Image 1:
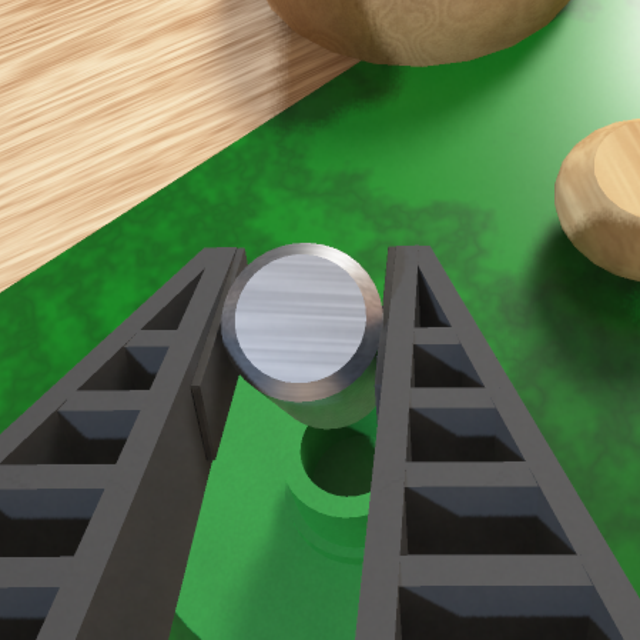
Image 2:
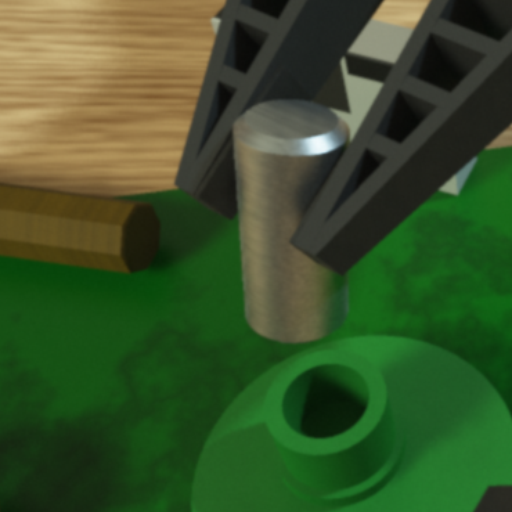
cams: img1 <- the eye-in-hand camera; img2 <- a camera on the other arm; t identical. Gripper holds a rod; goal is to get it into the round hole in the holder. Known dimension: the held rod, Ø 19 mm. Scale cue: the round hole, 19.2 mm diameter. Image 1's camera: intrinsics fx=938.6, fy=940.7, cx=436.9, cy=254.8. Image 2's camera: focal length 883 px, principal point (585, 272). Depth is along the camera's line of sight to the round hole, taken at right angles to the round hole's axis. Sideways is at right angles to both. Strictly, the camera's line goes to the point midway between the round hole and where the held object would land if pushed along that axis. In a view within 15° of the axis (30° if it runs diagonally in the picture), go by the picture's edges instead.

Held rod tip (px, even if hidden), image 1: (330, 369)
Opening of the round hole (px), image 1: (351, 447)
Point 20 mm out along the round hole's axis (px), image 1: (339, 402)
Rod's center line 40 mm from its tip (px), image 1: (303, 322)
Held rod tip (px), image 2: (297, 318)
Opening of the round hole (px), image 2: (325, 400)
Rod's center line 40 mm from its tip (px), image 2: (292, 135)
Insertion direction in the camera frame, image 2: [-0.06, 0.61, 0.79]
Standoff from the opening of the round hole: 32 mm
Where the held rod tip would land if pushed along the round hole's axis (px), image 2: (326, 400)
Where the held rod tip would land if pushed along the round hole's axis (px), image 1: (350, 447)
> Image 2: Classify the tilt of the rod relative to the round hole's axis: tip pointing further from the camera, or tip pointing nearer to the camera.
Nearer
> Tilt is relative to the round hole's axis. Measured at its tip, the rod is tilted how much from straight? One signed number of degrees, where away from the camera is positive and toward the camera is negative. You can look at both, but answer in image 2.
-14°
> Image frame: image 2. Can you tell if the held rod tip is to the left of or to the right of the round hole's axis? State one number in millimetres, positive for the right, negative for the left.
0
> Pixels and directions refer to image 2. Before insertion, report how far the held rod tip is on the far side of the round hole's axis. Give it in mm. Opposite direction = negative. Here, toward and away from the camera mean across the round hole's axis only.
0
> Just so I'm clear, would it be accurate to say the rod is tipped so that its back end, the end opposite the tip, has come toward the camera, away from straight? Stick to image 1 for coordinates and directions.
Yes
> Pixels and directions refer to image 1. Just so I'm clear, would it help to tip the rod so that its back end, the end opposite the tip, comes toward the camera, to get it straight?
No
